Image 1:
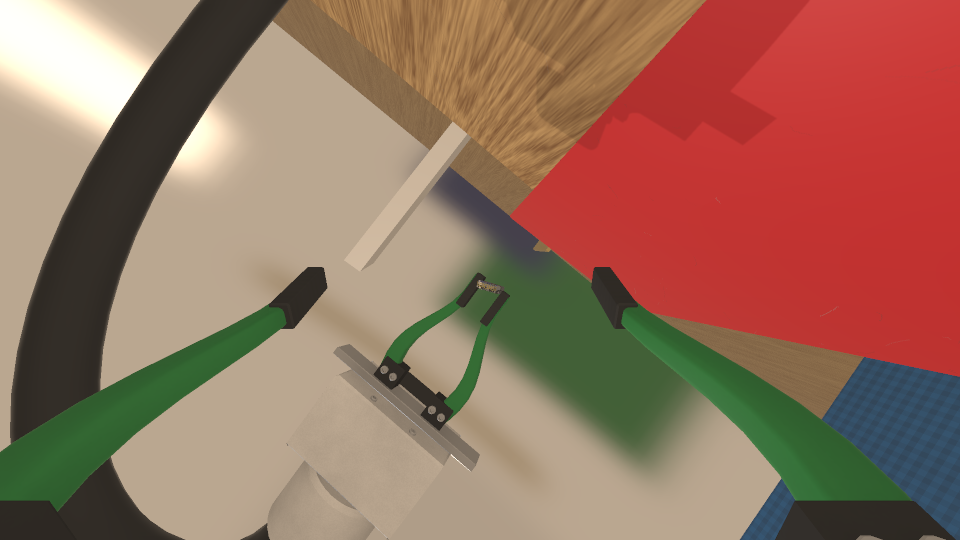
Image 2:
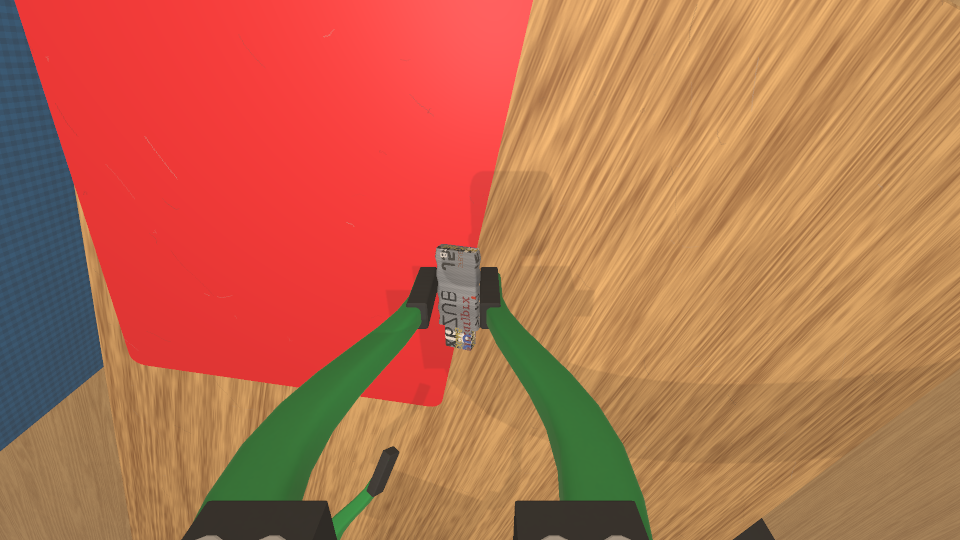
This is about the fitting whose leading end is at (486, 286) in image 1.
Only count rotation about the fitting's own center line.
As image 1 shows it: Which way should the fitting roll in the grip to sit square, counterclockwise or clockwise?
clockwise

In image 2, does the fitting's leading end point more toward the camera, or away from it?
away

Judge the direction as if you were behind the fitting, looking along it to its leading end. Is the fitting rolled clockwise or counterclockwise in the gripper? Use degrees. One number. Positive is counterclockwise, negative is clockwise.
-20

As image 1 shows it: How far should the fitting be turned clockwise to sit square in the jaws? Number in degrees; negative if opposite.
20
